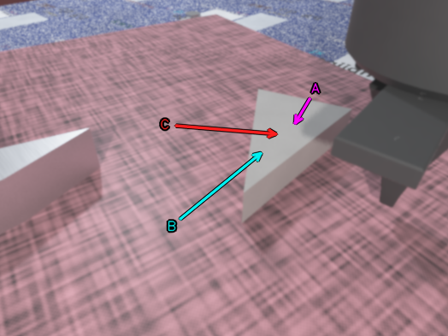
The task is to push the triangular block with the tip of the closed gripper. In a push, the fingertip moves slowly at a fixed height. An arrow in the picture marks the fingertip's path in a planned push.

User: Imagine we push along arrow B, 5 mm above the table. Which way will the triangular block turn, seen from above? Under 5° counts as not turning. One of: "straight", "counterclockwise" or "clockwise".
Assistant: counterclockwise
